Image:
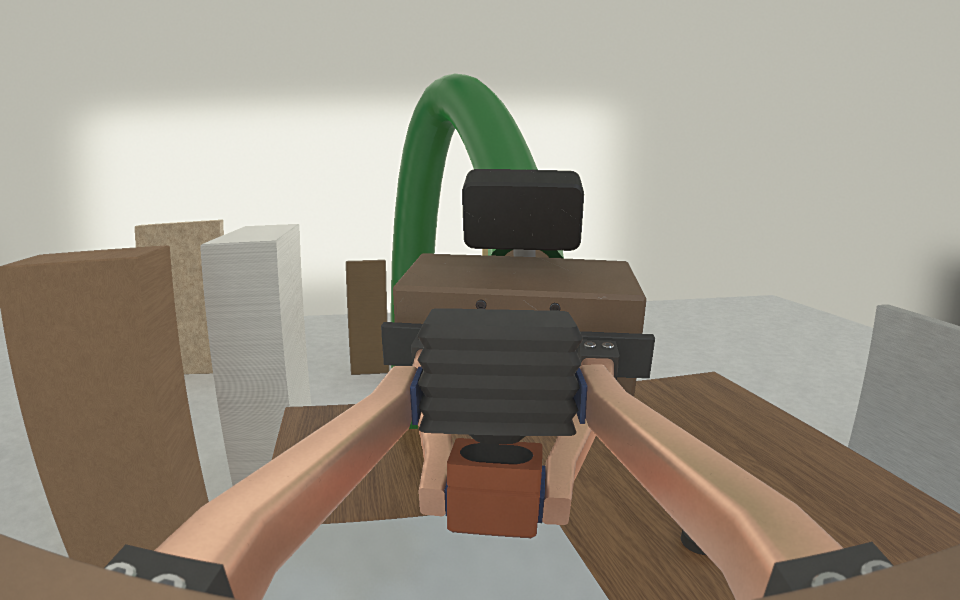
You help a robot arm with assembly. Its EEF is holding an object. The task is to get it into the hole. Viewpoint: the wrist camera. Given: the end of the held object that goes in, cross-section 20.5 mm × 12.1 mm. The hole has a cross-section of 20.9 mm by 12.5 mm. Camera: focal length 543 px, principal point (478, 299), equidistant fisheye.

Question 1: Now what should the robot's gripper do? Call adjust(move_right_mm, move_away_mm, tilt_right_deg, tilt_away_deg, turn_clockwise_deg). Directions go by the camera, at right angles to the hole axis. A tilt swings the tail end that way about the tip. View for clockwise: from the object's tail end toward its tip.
adjust(0.0, 0.0, 0, 0, 5)

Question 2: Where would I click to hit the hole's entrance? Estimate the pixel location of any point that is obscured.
(496, 453)

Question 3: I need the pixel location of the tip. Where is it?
(497, 438)

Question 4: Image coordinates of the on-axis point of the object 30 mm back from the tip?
(499, 334)

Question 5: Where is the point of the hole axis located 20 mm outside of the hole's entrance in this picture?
(499, 387)

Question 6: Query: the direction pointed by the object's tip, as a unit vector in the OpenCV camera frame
[-0.02, 0.98, 0.18]

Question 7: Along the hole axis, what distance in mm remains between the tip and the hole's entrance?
4.9 mm

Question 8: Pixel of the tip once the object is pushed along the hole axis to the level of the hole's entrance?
(496, 453)

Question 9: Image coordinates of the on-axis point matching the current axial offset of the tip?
(497, 438)

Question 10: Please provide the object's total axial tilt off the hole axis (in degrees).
0°
